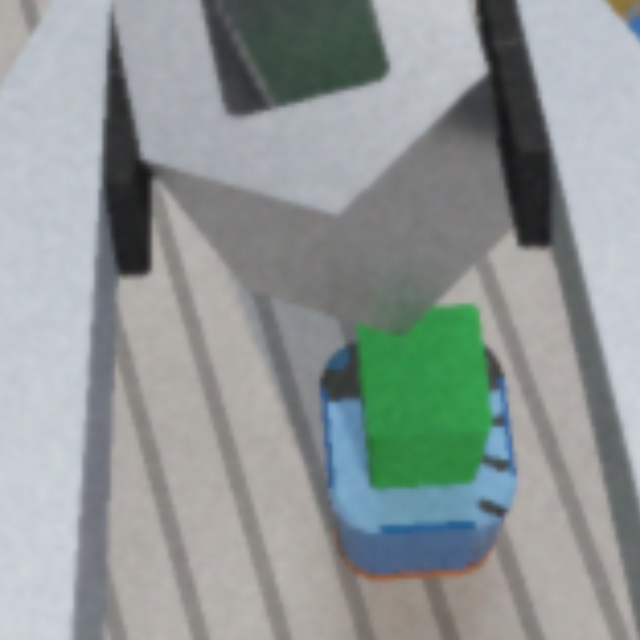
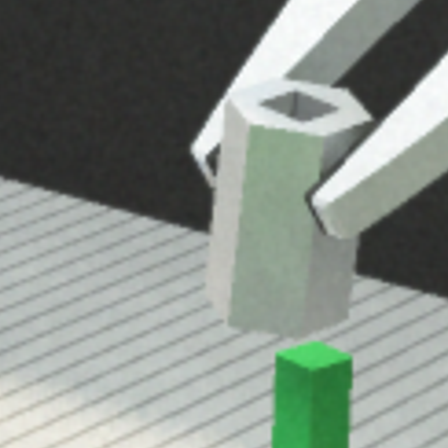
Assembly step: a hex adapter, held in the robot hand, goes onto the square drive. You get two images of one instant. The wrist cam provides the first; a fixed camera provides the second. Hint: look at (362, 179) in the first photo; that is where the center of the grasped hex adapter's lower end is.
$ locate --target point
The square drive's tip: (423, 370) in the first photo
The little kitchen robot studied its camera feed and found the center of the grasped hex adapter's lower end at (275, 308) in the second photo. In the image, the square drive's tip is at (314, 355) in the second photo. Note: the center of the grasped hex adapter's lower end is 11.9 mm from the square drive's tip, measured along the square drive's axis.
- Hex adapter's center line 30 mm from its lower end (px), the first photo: (303, 49)
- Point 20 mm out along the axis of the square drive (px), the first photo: (429, 315)
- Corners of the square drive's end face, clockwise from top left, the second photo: (273, 352), (316, 340), (354, 357), (311, 369)
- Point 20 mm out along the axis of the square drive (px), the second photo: (318, 240)
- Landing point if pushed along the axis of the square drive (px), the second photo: (273, 377)
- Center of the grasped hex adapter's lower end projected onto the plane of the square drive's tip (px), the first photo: (363, 219)
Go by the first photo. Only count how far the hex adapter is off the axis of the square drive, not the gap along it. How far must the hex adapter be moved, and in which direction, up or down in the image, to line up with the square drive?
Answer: 11.7 mm down
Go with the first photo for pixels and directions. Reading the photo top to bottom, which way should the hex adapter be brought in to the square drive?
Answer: Toward the bottom
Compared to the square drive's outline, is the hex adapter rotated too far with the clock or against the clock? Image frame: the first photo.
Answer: against
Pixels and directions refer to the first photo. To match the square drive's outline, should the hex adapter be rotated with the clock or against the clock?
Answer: with
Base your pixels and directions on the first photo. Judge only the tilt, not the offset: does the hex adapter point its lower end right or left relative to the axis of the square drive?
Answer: Right
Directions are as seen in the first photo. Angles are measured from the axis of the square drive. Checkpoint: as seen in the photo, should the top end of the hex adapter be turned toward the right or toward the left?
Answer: right
